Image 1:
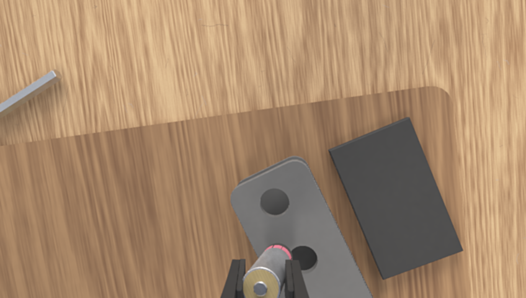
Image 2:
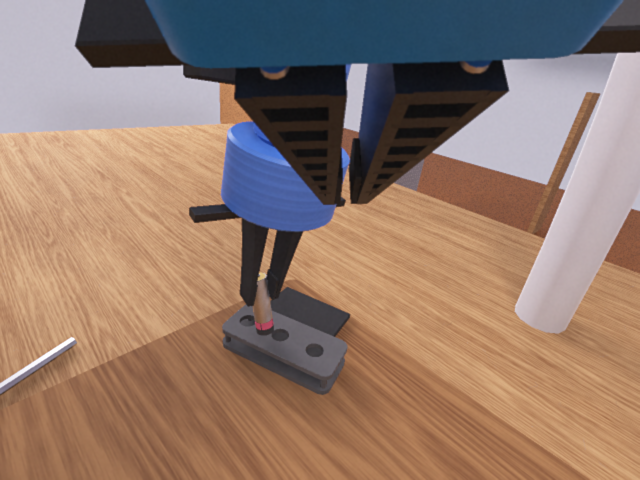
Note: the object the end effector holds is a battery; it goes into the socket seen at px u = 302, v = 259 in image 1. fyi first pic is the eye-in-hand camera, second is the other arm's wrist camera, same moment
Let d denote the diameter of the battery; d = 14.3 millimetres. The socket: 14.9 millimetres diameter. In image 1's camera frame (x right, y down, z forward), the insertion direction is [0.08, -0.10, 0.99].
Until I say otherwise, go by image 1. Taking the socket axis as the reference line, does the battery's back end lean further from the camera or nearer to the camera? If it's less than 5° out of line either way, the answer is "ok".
nearer
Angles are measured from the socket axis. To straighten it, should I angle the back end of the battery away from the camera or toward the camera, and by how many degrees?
Away from the camera, 10 degrees
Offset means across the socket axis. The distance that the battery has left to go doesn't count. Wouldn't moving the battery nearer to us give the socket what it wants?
No
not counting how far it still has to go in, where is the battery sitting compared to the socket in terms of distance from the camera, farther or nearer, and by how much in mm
nearer, 3.7 mm
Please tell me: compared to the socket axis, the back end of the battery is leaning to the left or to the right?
left
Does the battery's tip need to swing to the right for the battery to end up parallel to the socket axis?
no
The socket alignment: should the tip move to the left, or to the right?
right
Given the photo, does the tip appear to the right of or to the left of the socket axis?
left
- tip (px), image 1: (278, 257)
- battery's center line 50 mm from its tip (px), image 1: (260, 288)
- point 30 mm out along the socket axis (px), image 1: (304, 287)
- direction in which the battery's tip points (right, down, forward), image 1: [0.17, 0.07, 0.98]
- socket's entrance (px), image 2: (280, 334)
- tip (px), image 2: (265, 330)
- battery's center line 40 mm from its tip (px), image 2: (258, 287)
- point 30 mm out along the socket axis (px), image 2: (282, 306)
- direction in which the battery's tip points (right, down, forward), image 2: [0.07, 0.92, 0.39]
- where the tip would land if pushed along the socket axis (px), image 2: (265, 337)
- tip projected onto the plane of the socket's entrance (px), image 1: (278, 251)
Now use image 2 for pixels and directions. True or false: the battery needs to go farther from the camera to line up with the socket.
True
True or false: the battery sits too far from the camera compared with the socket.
False
